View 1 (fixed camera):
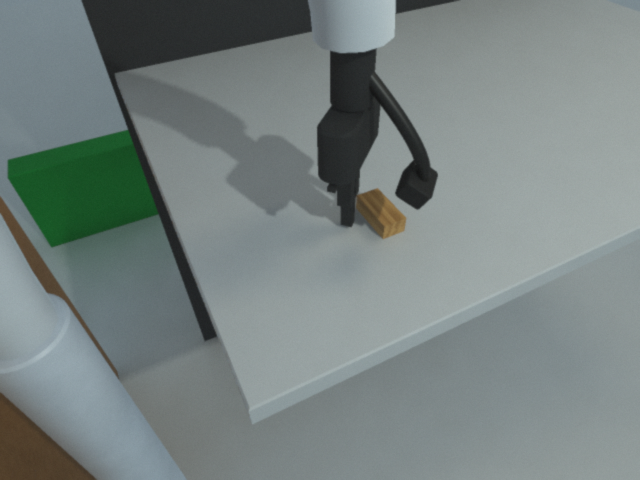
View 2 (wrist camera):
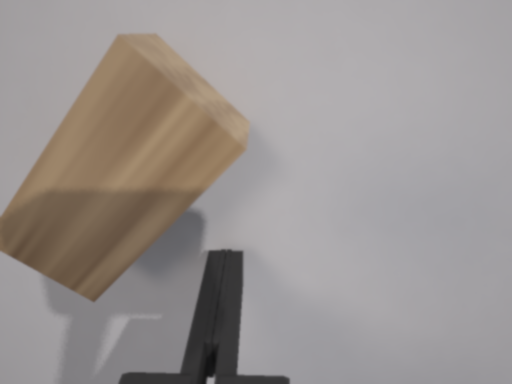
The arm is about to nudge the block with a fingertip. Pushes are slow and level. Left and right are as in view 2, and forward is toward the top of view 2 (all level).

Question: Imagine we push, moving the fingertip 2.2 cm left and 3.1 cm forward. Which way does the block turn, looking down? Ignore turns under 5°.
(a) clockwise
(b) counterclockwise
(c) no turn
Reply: c

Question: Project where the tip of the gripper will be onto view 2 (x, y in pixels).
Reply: (141, 177)
